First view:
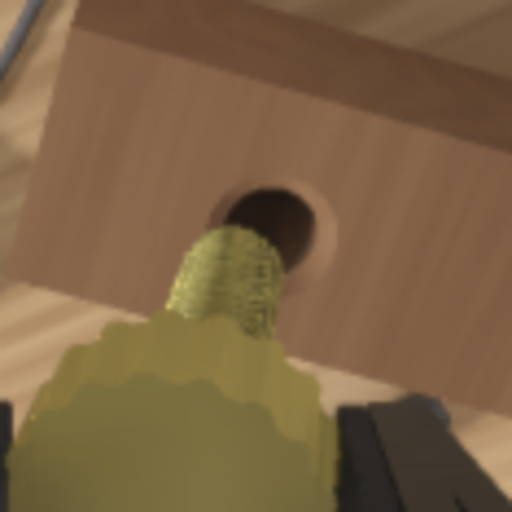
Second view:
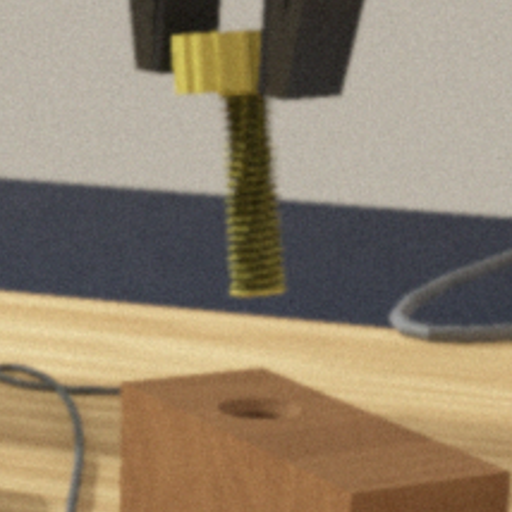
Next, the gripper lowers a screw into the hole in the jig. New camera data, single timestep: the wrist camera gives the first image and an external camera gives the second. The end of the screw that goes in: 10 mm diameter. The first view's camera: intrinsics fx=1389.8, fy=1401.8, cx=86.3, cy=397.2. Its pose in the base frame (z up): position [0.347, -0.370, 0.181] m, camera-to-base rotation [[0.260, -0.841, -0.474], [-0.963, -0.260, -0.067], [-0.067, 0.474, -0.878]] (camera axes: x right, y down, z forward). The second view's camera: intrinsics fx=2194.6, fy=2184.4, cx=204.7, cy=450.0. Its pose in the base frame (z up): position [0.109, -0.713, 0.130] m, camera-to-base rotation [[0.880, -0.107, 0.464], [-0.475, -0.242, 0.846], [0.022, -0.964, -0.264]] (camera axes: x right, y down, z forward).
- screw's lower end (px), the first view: (232, 273)
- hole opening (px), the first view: (271, 239)
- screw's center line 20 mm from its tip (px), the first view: (207, 366)
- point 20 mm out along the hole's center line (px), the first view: (281, 316)
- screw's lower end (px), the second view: (258, 292)
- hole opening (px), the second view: (259, 408)
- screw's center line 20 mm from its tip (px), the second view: (251, 177)
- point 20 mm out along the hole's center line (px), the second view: (262, 295)
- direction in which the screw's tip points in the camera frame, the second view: [0.07, 0.98, 0.17]
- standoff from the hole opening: 19 mm
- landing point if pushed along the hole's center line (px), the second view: (255, 399)
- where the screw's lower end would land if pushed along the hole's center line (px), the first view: (227, 203)

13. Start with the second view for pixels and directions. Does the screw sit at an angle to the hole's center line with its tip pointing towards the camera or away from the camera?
towards

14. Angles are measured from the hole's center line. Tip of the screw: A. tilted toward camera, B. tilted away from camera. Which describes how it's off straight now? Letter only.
A

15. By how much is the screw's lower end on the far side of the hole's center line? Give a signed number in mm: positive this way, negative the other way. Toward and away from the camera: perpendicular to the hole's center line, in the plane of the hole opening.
6

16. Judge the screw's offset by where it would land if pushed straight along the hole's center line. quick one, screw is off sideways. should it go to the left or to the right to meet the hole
to the right

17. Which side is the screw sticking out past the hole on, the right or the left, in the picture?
left

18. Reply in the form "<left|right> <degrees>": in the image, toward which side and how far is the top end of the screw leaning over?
left 5

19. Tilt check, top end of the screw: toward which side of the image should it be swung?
Right

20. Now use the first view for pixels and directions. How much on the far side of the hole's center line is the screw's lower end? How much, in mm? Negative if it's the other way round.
-5

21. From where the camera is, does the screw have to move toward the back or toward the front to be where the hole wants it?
back

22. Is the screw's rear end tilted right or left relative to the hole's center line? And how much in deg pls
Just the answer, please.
7° left
